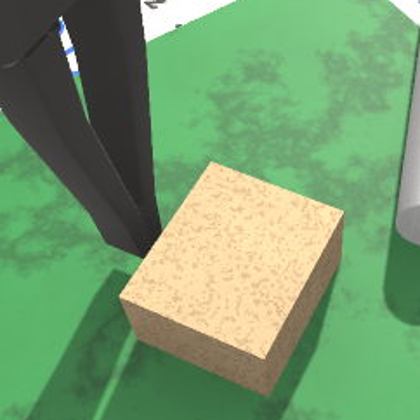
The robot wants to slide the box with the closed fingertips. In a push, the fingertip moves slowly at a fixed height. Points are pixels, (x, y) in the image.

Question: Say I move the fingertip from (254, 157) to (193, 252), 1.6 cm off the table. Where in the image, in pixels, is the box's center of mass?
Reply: (239, 276)

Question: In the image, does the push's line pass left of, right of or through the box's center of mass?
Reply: Left of it

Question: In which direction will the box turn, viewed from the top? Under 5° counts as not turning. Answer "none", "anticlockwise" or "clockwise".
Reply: anticlockwise
